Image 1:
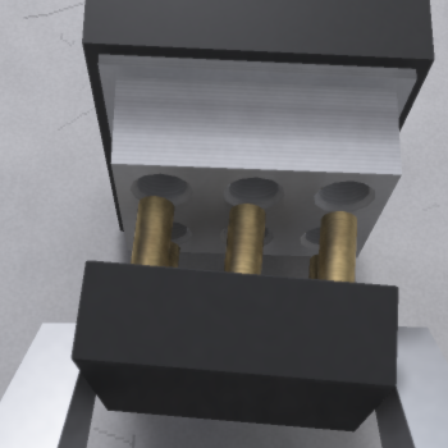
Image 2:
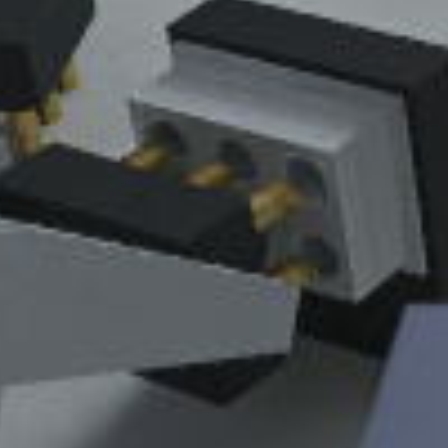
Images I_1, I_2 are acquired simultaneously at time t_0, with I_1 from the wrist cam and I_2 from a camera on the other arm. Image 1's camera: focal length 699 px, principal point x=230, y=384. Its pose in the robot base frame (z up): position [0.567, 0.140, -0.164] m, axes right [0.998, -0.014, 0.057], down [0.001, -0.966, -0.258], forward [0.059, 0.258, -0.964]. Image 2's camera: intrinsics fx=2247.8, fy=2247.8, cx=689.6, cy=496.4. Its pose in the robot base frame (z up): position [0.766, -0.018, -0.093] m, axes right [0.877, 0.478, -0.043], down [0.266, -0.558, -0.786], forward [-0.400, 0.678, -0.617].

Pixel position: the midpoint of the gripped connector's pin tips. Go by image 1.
x=246, y=234
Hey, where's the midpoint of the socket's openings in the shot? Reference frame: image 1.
x=249, y=216
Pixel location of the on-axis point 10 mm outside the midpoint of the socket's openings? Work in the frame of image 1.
x=249, y=283
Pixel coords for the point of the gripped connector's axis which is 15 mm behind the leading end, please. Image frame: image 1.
x=237, y=335
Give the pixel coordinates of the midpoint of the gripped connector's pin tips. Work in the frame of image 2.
x=229, y=212
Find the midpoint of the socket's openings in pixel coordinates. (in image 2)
x=240, y=200
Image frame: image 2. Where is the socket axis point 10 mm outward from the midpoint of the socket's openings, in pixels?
x=194, y=234
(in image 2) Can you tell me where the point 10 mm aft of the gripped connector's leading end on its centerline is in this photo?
x=178, y=245
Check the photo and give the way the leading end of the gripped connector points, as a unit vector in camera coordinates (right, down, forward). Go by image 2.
[0.56, -0.53, 0.64]
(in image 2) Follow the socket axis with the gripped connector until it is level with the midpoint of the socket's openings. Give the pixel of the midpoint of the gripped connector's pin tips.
x=239, y=205
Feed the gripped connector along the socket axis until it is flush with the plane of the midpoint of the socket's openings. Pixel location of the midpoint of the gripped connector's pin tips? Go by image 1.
x=246, y=219
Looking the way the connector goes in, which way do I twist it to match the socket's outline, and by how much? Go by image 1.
Clockwise, 3°
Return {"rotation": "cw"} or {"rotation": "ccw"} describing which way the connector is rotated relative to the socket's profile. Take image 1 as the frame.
{"rotation": "ccw"}
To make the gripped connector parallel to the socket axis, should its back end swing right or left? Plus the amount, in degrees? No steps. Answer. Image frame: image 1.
4° right
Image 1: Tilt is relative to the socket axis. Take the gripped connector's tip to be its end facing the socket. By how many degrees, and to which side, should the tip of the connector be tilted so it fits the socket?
4° to the left
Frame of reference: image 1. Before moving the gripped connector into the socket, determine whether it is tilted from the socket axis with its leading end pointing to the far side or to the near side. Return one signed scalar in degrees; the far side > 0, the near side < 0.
0
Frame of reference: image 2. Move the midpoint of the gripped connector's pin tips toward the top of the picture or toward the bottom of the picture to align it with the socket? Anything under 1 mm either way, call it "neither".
neither
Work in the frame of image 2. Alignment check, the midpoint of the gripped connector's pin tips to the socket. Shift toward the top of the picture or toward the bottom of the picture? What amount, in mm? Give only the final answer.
0.4 mm up
